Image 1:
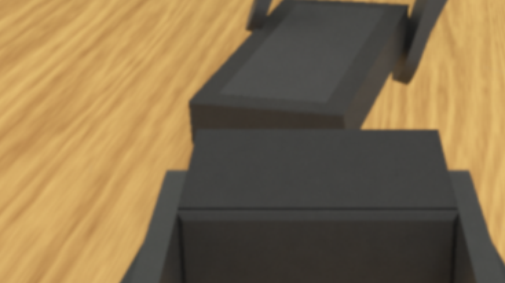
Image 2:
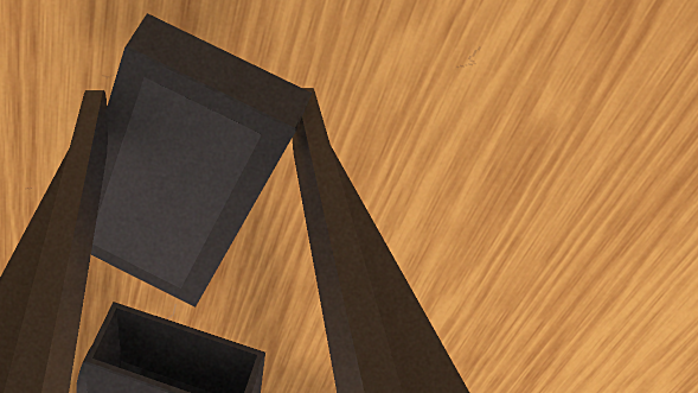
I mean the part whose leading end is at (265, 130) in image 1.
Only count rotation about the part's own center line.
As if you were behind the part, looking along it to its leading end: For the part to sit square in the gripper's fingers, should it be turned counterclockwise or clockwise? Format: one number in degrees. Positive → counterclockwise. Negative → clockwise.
+23
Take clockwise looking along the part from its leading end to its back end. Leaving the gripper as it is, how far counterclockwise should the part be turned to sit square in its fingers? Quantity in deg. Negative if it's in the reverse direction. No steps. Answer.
-23
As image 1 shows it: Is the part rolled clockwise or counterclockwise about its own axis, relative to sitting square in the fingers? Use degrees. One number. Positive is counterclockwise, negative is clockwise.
+23
